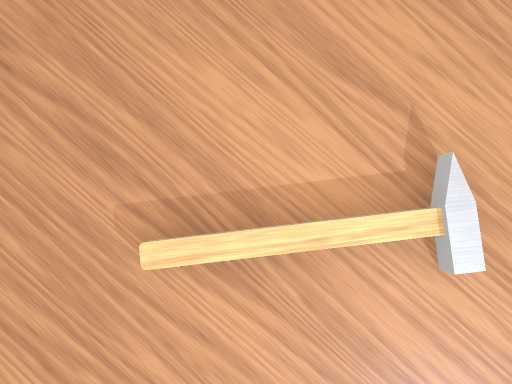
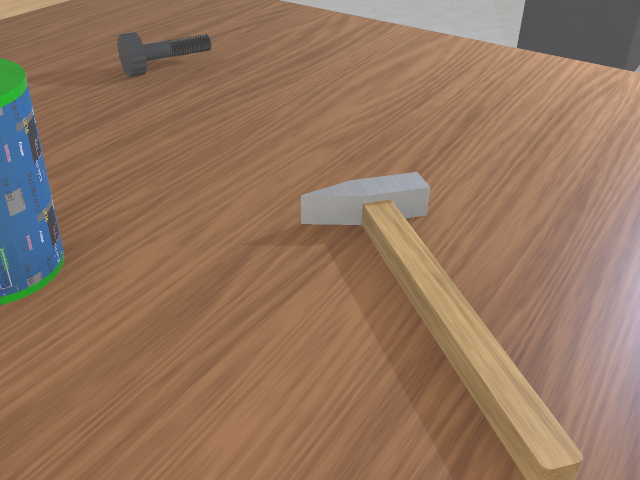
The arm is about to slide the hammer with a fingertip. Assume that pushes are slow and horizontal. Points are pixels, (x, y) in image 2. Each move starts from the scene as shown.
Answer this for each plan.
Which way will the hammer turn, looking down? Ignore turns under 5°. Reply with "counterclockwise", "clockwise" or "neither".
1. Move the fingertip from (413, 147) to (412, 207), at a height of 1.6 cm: clockwise
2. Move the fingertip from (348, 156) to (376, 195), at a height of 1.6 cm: neither
